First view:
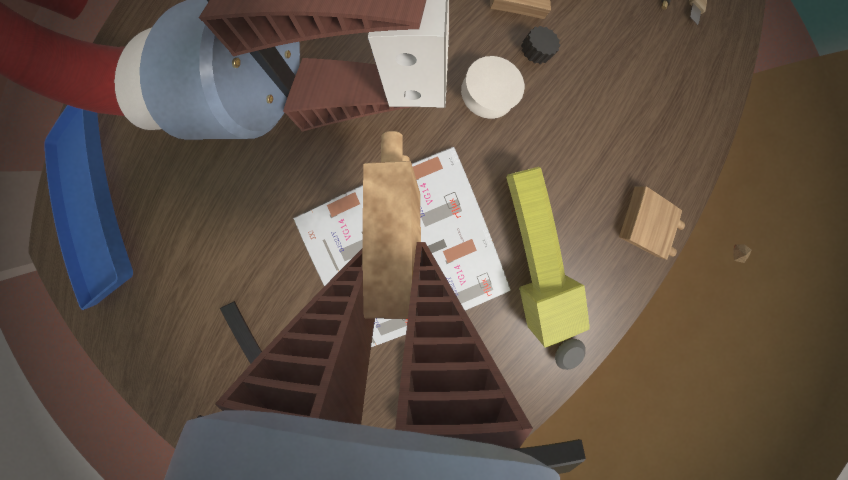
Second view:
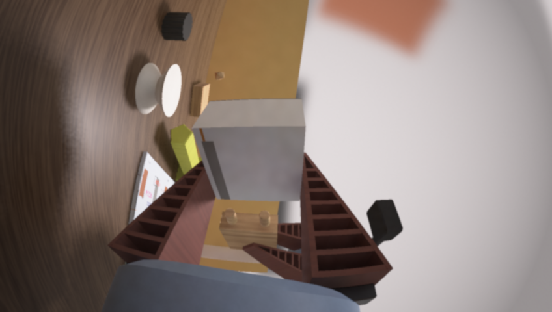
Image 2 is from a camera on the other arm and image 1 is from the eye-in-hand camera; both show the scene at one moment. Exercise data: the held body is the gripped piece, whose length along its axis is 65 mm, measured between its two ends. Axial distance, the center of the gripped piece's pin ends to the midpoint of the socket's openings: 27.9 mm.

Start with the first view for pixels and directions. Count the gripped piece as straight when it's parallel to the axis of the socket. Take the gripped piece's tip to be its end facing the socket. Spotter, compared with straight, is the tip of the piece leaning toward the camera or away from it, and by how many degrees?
Toward the camera, 1.8°

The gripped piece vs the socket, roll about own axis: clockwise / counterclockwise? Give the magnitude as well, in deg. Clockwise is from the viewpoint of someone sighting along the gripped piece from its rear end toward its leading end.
0.0°

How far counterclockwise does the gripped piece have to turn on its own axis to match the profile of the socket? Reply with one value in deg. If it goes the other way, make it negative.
0.0

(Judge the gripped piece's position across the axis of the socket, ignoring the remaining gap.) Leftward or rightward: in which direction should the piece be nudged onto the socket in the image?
Rightward

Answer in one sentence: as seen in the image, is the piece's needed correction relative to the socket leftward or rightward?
Its needed correction is rightward.

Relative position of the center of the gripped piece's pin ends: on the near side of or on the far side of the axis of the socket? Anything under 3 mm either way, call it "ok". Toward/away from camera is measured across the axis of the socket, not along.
Far side
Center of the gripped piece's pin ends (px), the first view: (396, 146)
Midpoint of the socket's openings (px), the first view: (409, 78)
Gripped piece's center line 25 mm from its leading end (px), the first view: (396, 206)
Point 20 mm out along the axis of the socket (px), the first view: (404, 119)
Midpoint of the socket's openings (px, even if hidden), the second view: (256, 185)
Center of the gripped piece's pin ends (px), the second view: (246, 213)
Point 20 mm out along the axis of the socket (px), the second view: (259, 203)
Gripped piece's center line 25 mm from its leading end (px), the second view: (249, 227)
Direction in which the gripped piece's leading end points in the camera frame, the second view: [0.01, -0.70, -0.72]
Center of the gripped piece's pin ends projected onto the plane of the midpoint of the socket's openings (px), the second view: (240, 189)
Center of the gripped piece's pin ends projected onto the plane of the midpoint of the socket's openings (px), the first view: (402, 91)

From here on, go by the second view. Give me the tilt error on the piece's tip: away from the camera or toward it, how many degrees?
Toward the camera, 5.1°

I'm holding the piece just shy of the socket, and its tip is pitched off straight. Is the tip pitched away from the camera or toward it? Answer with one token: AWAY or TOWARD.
TOWARD

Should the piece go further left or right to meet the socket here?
right

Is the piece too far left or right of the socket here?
left
